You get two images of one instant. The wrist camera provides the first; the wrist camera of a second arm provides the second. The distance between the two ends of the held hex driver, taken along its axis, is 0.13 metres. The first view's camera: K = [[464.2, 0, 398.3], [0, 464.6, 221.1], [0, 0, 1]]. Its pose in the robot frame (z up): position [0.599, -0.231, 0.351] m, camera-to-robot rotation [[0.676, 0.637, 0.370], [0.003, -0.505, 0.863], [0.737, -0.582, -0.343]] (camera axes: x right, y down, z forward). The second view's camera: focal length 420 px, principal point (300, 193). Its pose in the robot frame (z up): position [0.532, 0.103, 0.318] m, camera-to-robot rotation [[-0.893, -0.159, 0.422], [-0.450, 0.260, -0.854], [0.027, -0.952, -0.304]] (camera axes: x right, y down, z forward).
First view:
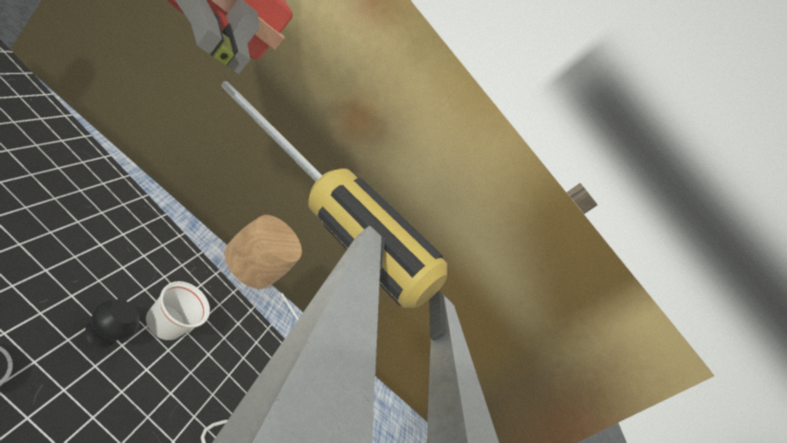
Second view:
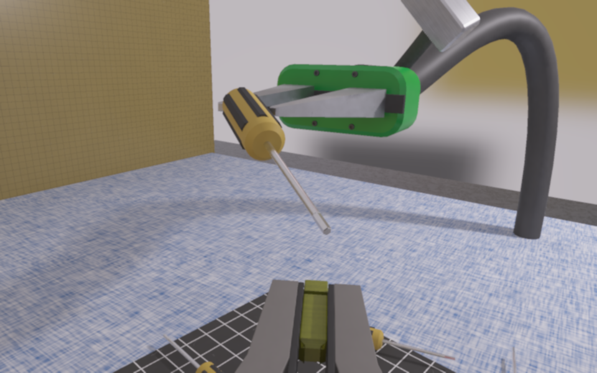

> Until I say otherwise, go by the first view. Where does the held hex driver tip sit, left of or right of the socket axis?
Left

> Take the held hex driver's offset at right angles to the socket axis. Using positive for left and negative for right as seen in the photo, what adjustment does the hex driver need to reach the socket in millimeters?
-2.5 mm

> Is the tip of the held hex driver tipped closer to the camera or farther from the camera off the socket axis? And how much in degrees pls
Closer, 13 deg

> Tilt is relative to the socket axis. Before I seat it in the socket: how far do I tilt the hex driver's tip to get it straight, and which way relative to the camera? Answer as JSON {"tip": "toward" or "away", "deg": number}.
{"tip": "away", "deg": 13}

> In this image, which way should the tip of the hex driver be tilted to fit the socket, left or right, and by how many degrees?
Right, 23 degrees

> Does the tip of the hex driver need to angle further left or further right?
Further right

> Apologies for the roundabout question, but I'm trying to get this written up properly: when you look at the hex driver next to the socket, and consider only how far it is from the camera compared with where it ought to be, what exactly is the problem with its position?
It's too close to the camera

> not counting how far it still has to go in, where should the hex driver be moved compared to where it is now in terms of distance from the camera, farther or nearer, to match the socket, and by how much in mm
farther, 1.7 mm

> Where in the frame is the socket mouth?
(224, 56)

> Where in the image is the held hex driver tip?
(224, 84)

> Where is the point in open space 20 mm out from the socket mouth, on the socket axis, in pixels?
(228, 73)

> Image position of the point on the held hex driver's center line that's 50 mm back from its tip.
(291, 151)

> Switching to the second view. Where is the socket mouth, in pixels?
(315, 289)

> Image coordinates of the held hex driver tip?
(327, 231)

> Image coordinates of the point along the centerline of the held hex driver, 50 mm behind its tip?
(282, 165)

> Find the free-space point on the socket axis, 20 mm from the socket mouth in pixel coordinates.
(318, 251)

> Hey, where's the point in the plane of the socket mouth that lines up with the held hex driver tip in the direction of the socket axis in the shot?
(326, 292)

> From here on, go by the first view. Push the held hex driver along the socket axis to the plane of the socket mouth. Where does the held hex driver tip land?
(218, 54)
